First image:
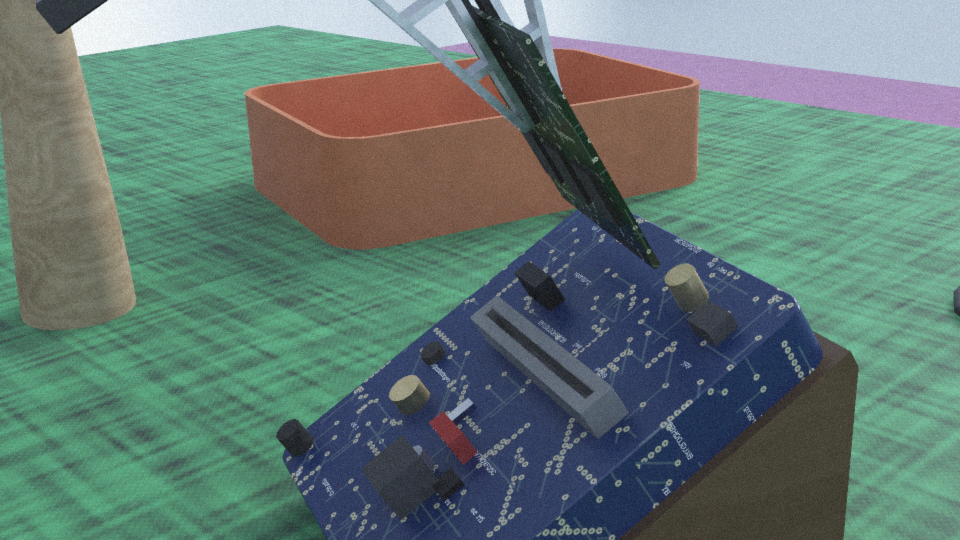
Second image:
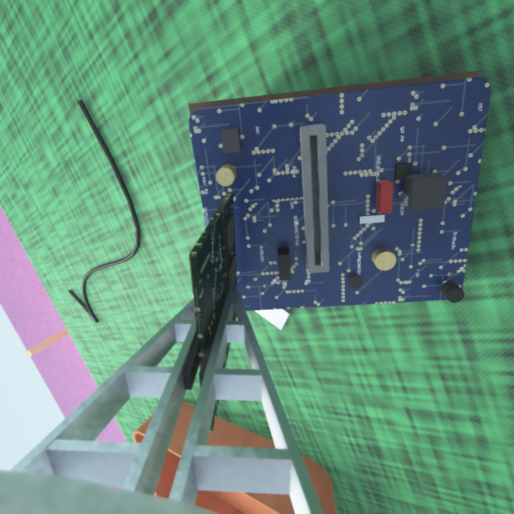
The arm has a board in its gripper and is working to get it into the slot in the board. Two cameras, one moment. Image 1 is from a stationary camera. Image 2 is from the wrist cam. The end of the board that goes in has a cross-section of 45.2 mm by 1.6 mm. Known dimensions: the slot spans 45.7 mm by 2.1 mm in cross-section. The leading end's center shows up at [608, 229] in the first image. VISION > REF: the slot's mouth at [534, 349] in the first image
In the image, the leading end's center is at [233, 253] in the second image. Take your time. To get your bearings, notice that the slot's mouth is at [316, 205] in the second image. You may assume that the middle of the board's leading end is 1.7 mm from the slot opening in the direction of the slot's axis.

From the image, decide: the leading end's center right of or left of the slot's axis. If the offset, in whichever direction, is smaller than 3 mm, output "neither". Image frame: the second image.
Left

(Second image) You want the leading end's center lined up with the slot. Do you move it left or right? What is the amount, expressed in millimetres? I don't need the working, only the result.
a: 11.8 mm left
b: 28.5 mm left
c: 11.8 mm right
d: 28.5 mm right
d

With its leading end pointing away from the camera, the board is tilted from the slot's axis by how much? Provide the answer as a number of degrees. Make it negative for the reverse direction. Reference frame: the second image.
1

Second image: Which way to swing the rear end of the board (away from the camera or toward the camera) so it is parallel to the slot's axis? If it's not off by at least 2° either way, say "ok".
ok

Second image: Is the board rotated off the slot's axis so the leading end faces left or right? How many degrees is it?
0°

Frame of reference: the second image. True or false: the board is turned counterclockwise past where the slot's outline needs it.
False

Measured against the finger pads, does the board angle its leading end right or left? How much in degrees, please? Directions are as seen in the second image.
0°

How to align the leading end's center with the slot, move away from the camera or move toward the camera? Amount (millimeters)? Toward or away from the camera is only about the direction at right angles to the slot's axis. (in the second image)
Toward, 18.1 mm

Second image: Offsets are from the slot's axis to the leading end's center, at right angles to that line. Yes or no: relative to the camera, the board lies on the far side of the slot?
Yes

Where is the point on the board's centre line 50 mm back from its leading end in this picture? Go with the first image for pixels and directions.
[496, 39]

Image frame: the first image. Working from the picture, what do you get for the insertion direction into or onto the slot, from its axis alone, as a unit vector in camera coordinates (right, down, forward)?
[0.50, 0.72, 0.49]

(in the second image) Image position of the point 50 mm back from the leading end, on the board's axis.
[207, 336]

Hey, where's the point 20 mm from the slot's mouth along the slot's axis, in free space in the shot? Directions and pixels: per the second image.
[323, 223]

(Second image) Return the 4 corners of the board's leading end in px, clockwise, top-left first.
[228, 192], [233, 192], [238, 306], [233, 306]

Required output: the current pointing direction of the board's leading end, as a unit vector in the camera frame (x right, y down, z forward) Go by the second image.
[0.06, -0.37, 0.93]

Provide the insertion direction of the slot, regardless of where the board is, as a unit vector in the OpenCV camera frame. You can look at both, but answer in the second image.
[0.06, -0.38, 0.92]

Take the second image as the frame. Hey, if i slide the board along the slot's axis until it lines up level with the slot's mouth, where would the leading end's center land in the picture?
[234, 251]

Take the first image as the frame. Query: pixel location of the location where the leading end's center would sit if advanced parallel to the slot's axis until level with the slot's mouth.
[611, 235]
